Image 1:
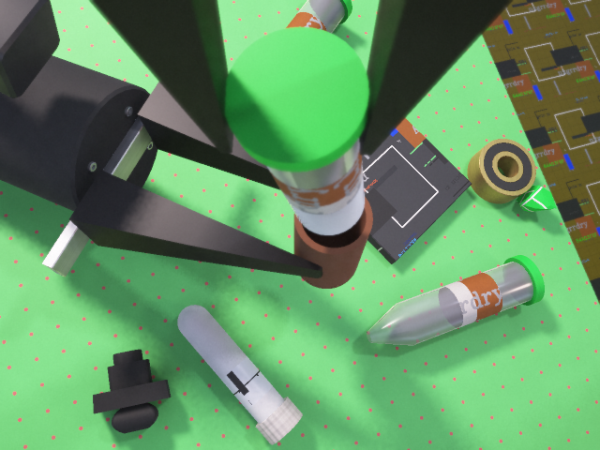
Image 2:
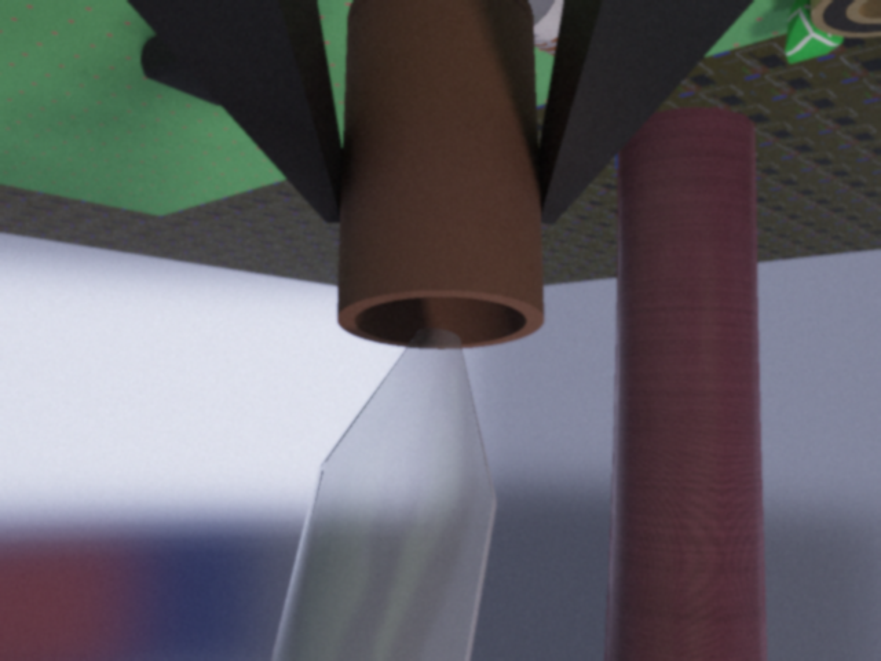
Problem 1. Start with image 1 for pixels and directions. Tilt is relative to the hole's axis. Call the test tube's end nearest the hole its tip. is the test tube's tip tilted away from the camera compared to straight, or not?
yes
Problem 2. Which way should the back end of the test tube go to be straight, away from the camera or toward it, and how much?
Away from the camera, 9.9 degrees.
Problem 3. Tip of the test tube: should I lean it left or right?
Left.
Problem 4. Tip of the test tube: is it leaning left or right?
Right.
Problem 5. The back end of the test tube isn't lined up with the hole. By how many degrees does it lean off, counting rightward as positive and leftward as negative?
-6.6°
